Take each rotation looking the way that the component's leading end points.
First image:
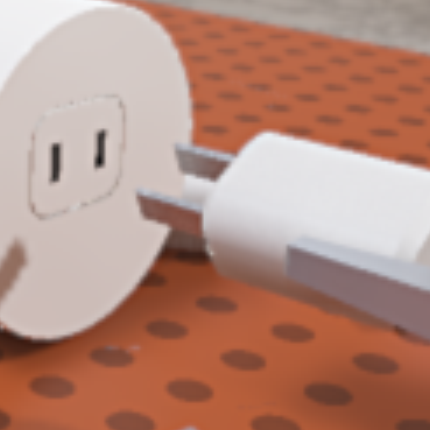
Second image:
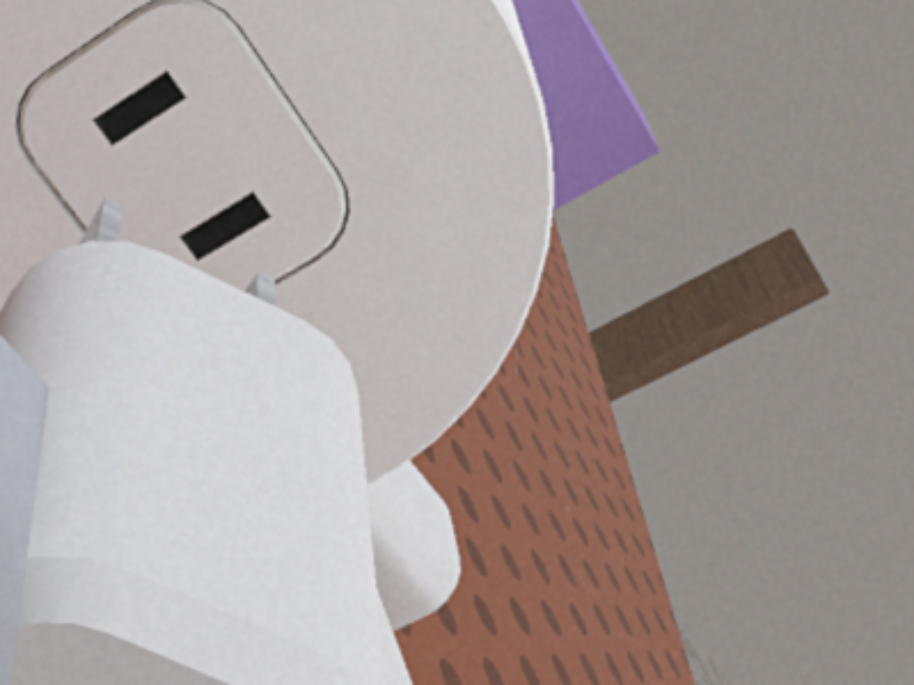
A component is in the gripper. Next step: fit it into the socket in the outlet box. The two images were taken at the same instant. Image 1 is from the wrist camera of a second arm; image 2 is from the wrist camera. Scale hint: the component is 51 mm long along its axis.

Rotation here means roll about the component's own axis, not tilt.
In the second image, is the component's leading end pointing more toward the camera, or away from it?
Away
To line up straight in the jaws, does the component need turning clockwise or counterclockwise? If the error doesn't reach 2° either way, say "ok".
Clockwise
